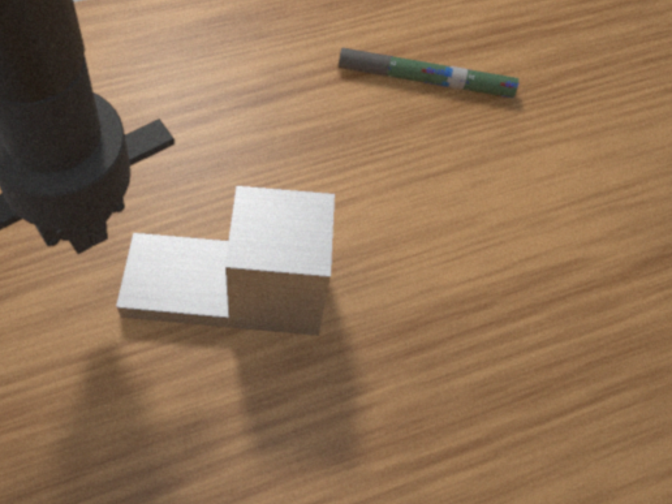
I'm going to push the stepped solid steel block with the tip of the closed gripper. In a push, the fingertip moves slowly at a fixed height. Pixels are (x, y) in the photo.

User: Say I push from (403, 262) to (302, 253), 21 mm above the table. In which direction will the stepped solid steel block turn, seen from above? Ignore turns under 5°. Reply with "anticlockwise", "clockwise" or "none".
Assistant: anticlockwise
